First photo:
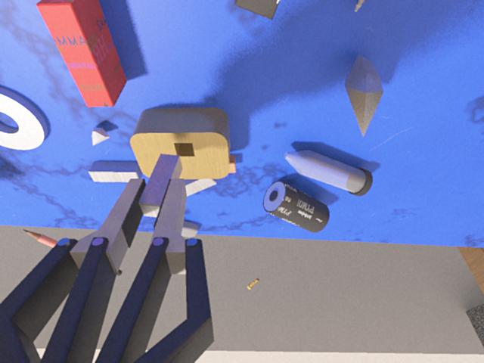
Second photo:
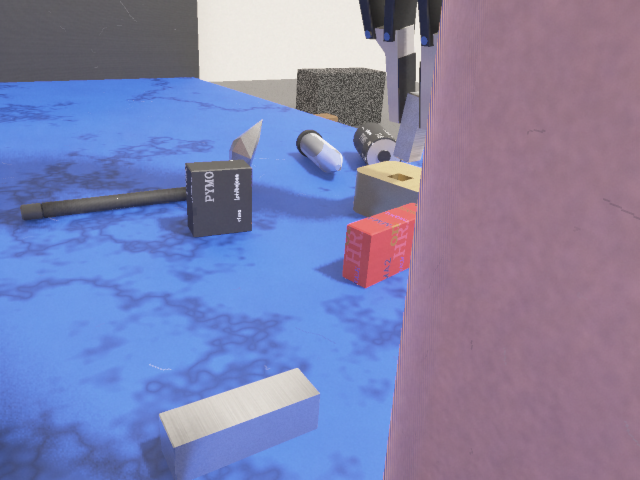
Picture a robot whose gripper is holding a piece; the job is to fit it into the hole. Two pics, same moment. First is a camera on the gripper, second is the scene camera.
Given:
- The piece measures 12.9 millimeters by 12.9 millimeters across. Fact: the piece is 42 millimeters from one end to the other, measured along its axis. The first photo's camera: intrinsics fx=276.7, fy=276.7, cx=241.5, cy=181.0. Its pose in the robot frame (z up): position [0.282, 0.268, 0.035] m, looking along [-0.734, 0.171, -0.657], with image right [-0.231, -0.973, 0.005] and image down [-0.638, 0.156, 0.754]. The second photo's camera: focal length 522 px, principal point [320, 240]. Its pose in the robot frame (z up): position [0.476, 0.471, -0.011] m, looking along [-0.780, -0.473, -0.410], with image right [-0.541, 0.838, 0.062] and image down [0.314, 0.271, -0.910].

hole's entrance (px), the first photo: [184, 149]
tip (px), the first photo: [172, 160]
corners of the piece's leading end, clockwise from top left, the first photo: [162, 153], [179, 155], [181, 167], [165, 165]
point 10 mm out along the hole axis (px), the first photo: [182, 159]
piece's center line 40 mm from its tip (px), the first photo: [152, 209]
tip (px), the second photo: [406, 158]
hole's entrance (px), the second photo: [400, 177]
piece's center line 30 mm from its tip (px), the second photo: [417, 113]
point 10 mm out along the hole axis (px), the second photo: [402, 162]
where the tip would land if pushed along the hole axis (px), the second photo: [403, 180]
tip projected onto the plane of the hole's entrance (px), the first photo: [175, 145]

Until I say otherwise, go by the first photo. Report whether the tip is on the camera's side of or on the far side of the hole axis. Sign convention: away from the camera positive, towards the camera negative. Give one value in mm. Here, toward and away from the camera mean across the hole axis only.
-1.9

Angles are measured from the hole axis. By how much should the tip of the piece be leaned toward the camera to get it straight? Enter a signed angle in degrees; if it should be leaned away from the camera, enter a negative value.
-3°

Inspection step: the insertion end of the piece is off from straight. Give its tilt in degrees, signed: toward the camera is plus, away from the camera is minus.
3°

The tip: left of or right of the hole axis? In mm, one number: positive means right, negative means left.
-6.7

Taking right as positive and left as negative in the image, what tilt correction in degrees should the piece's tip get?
-7°

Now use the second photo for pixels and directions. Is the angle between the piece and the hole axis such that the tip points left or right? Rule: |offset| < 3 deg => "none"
left
